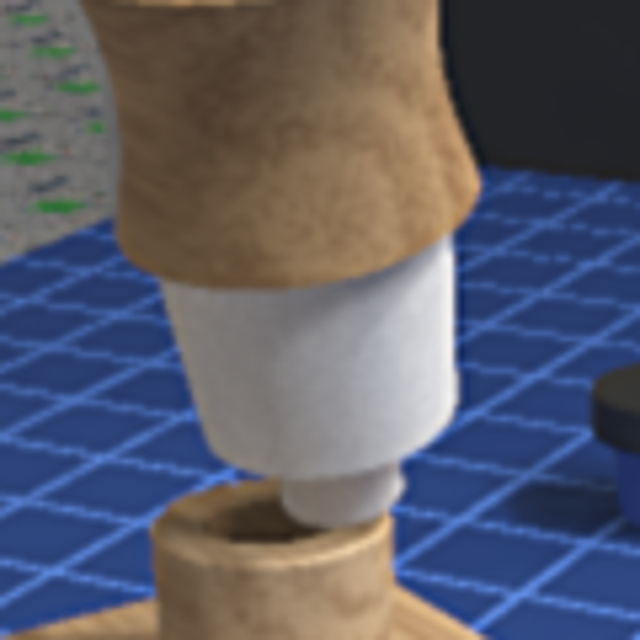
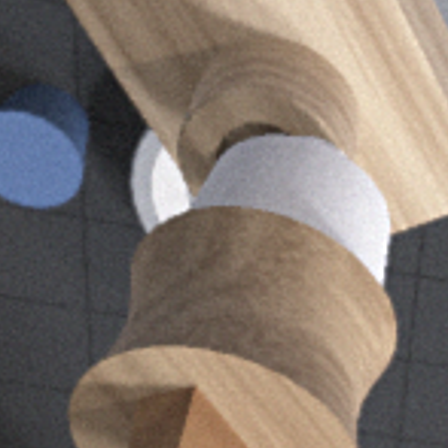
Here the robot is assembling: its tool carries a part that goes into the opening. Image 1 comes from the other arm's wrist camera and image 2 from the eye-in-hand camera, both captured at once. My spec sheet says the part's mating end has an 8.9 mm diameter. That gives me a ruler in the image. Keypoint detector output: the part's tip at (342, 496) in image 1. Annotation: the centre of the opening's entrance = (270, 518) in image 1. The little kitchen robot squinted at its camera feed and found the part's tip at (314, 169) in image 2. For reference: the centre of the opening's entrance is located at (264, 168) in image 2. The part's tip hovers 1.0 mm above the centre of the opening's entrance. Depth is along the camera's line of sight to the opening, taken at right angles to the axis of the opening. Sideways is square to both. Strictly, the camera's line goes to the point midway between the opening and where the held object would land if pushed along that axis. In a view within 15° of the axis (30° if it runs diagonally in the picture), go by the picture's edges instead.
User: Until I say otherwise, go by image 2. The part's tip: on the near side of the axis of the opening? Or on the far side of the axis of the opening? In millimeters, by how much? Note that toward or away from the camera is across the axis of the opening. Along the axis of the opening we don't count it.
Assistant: 2.4 mm to the near side
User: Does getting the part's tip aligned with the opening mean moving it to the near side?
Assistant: No
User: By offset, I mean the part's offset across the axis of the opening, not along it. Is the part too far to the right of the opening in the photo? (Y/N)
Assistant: Y
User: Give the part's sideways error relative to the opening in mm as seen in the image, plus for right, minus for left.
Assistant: +4.9 mm
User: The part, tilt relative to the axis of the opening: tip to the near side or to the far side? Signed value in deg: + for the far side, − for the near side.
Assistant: -11
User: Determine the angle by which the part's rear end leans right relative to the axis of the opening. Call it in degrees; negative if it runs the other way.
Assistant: -3
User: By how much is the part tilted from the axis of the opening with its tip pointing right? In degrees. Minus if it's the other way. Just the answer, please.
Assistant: 3
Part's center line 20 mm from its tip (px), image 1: (303, 245)
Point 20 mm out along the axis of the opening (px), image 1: (254, 246)
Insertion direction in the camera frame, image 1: [0.03, 0.88, 0.48]
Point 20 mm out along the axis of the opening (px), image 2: (236, 262)
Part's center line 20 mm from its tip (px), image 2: (273, 290)
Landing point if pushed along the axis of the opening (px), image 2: (315, 165)
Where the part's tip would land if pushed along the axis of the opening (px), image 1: (343, 509)
